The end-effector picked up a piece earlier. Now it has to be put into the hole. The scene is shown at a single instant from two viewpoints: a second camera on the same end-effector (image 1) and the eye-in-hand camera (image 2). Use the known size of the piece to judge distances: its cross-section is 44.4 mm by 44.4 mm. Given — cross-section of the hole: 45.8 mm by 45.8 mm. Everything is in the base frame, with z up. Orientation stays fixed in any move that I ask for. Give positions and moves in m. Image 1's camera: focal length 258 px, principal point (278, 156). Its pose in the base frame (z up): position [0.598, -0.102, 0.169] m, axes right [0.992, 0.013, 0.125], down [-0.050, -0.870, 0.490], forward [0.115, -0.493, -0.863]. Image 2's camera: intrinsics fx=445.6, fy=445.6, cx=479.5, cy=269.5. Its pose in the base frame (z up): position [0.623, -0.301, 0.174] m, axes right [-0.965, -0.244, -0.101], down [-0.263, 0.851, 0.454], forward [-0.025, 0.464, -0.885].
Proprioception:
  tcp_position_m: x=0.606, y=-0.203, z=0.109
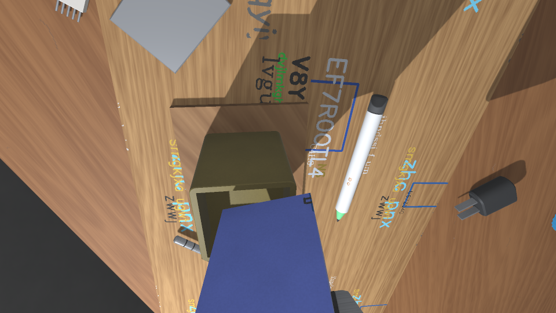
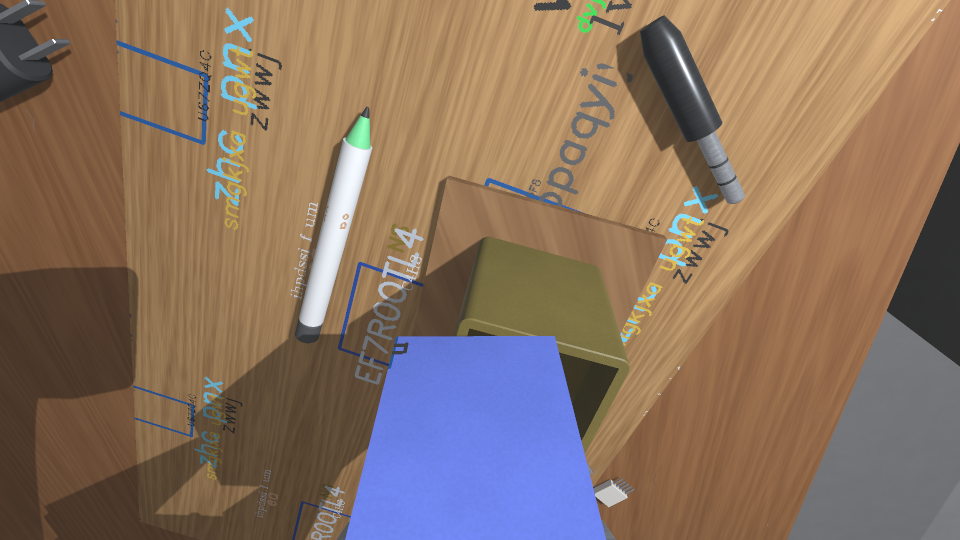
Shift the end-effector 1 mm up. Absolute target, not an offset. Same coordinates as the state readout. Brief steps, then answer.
Now at x=0.606, y=-0.203, z=0.109
Move by x=0.000, y=0.000, z=0.001
x: 0.606 + 0.000 = 0.606
y: -0.203 + 0.000 = -0.203
z: 0.109 + 0.001 = 0.110
Answer: x=0.606, y=-0.203, z=0.110
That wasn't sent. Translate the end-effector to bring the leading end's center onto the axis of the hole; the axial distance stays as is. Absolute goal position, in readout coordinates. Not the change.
x=0.590, y=-0.200, z=0.109
